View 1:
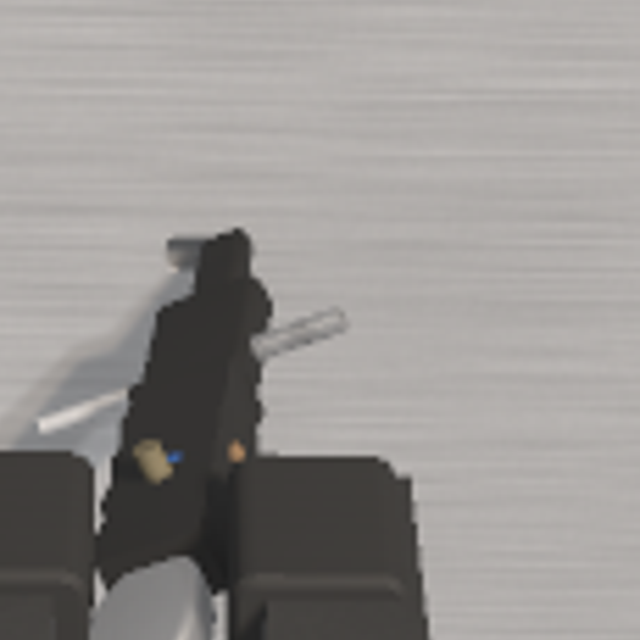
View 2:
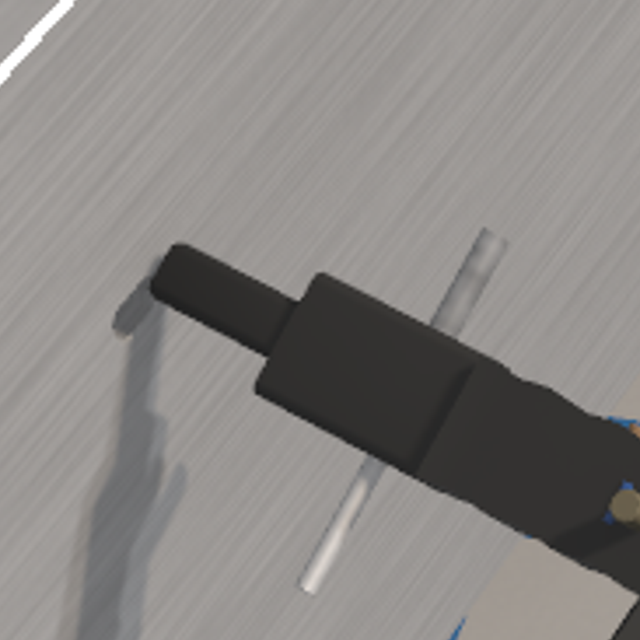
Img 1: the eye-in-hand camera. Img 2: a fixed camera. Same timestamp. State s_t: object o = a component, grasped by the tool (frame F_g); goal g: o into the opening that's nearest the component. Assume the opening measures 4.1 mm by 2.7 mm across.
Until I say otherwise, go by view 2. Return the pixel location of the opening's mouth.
(136, 310)
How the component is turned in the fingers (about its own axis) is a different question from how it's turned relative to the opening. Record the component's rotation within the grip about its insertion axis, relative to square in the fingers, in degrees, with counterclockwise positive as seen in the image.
+25.9°
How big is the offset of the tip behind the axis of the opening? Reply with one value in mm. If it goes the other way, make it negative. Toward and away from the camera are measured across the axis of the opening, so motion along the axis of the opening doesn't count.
0
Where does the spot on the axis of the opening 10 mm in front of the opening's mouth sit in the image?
(271, 362)
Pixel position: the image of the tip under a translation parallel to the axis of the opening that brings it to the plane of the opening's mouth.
(156, 265)
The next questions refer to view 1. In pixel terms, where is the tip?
(227, 245)
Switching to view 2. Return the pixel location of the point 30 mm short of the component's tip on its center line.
(557, 473)
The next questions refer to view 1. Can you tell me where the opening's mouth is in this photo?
(192, 255)
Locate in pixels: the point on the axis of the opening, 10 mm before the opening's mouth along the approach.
(192, 316)
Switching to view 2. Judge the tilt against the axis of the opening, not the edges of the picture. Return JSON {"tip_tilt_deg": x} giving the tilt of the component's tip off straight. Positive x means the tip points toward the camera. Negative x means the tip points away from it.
{"tip_tilt_deg": -2.2}
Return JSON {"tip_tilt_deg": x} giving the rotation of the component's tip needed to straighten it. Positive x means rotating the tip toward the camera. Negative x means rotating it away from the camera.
{"tip_tilt_deg": 2.2}
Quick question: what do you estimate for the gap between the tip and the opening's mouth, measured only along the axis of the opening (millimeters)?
1 mm
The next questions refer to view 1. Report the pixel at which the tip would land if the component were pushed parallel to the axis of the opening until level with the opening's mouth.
(227, 240)
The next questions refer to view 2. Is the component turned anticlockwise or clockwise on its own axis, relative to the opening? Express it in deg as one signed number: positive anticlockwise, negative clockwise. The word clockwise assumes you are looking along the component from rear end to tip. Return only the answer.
25.8
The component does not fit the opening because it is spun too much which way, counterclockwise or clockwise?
counterclockwise
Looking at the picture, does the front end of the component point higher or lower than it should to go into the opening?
higher
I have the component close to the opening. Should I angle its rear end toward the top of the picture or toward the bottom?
Top
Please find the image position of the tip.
(168, 270)
